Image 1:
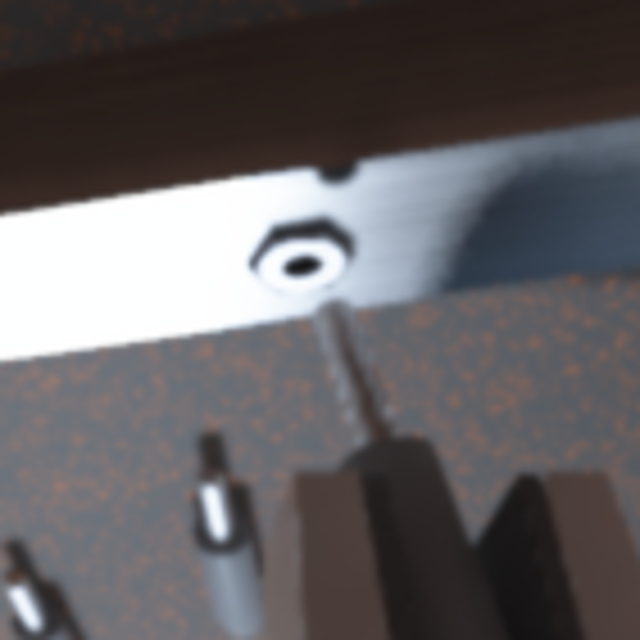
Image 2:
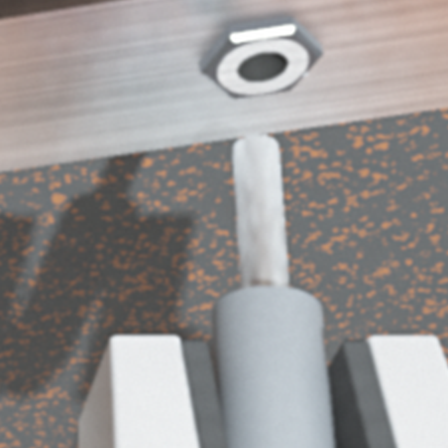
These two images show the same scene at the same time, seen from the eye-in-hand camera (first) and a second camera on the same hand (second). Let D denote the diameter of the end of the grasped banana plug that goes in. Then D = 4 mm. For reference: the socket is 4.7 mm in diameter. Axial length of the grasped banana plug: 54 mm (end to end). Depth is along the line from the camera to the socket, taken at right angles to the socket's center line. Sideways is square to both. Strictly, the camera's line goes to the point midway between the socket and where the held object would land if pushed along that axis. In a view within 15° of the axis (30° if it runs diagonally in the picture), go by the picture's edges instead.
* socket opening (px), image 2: (262, 66)
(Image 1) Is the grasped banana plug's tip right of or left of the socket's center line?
right
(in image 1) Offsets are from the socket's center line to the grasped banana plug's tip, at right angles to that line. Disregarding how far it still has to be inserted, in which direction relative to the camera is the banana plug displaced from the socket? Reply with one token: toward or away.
toward
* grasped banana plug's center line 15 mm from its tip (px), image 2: (264, 282)
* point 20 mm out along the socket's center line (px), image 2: (306, 247)
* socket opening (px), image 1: (302, 266)
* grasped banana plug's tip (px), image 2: (255, 142)
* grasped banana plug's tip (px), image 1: (330, 306)
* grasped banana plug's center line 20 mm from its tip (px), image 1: (392, 480)
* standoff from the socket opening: 6.9 mm
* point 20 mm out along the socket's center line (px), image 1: (331, 434)
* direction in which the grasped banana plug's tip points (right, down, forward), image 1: [-0.13, -0.79, 0.60]
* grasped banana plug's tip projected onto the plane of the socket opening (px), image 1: (320, 250)
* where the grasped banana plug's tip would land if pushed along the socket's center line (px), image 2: (241, 84)
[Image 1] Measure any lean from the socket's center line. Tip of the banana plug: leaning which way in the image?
Left
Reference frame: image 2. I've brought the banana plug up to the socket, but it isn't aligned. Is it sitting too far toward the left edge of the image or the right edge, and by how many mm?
The left edge, 2.2 mm
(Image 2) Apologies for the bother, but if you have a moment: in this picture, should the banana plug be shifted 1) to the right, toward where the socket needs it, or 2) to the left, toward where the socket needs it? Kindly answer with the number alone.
1
